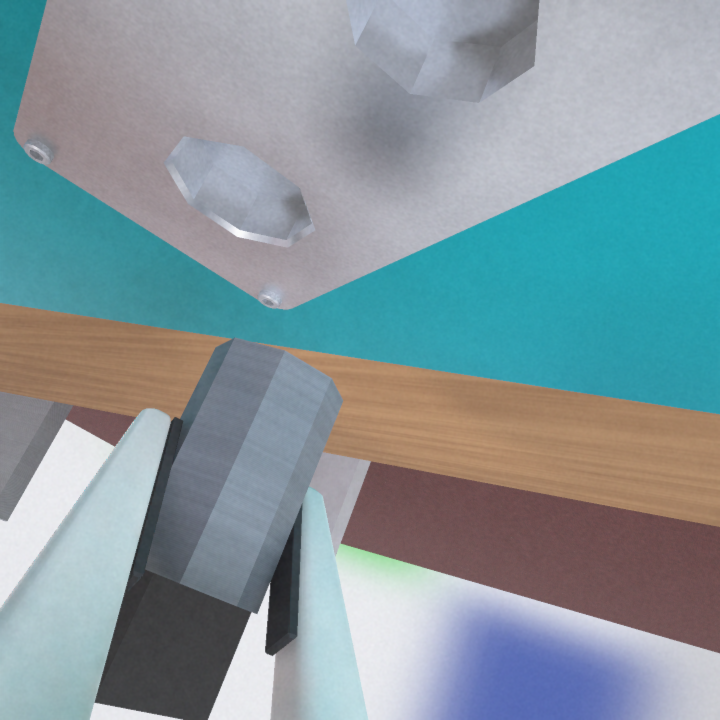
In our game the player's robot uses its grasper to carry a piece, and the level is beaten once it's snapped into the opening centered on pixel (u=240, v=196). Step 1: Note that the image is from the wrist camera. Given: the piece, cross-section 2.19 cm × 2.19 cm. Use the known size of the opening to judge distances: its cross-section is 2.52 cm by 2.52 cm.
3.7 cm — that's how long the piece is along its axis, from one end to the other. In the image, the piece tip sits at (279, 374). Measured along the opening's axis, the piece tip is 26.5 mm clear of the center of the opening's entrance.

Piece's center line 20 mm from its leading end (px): (231, 482)
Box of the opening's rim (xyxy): [172, 142, 307, 242]
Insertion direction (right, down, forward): [0.35, -0.86, 0.37]
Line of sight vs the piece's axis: 71.9°
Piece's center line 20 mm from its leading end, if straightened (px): (231, 482)
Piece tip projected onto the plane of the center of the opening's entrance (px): (335, 250)

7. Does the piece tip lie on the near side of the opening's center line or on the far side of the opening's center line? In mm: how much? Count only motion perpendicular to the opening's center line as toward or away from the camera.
1.2 mm to the far side

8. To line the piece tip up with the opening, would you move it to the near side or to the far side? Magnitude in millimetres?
1.2 mm to the near side

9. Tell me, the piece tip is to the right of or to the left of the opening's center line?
Right
